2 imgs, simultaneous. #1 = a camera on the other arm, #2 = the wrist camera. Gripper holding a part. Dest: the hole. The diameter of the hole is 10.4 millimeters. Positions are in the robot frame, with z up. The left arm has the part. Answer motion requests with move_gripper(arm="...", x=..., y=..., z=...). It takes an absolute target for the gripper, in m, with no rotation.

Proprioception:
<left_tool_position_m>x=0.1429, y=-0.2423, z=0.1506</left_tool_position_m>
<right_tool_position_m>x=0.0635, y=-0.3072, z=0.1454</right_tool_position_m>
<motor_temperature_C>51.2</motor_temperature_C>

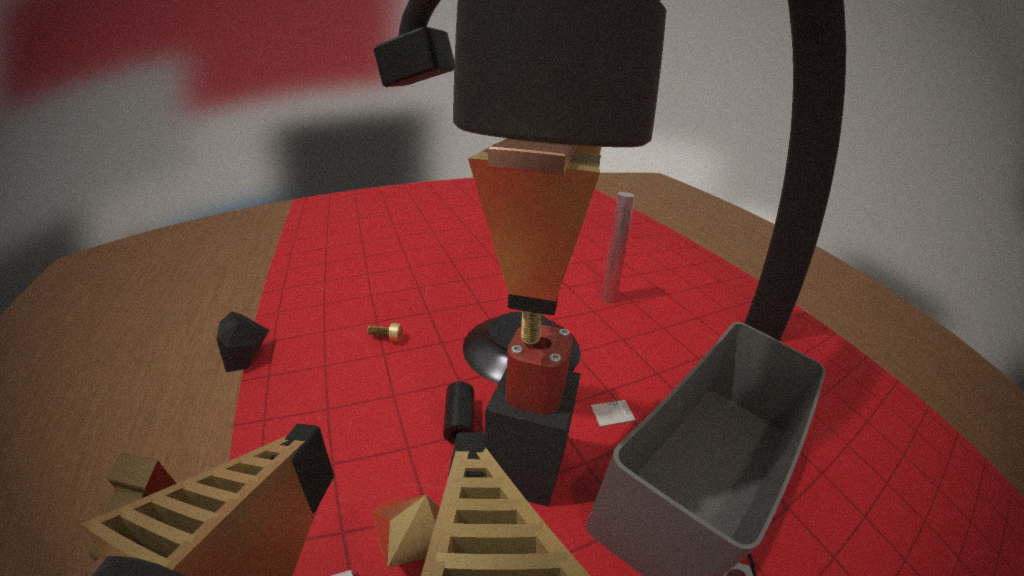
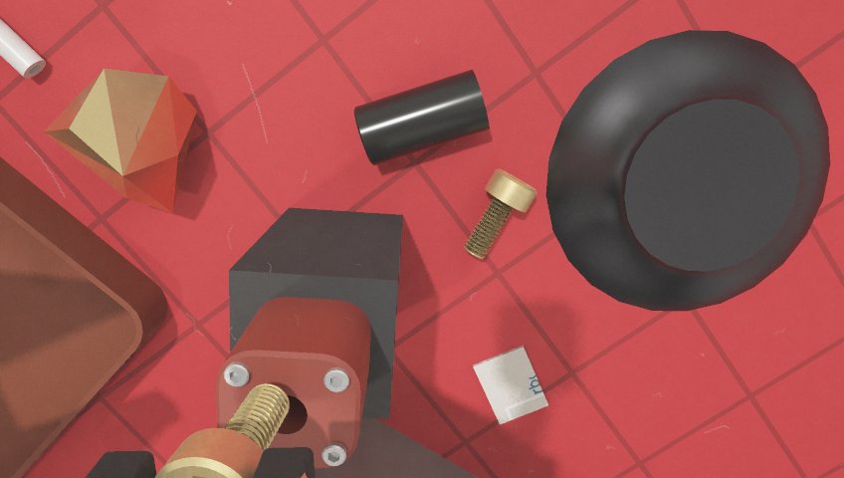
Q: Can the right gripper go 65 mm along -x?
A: move_gripper(arm="right", x=-0.0015, y=-0.3072, z=0.1454)

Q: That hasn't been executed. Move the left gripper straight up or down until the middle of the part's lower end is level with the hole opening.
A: move_gripper(arm="left", x=0.1429, y=-0.2423, z=0.1467)
